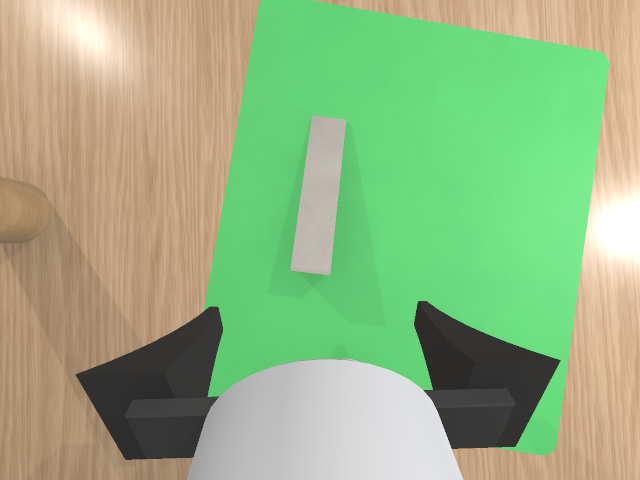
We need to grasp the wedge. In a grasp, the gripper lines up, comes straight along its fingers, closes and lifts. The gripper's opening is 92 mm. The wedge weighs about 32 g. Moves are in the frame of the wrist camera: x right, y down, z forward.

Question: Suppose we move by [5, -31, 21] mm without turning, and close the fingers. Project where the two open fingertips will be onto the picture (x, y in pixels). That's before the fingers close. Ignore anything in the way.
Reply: [242, 249] and [412, 245]

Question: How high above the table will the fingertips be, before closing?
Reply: 35 mm

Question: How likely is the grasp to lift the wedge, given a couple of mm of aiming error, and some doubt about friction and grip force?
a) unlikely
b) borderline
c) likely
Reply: a

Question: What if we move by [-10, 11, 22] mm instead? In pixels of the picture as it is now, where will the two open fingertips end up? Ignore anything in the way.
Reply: [216, 327] and [385, 323]

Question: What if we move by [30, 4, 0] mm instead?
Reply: [285, 325] and [479, 320]

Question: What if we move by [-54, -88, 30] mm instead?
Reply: [143, 149] and [305, 146]

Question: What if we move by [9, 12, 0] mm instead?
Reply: [240, 342] and [435, 337]
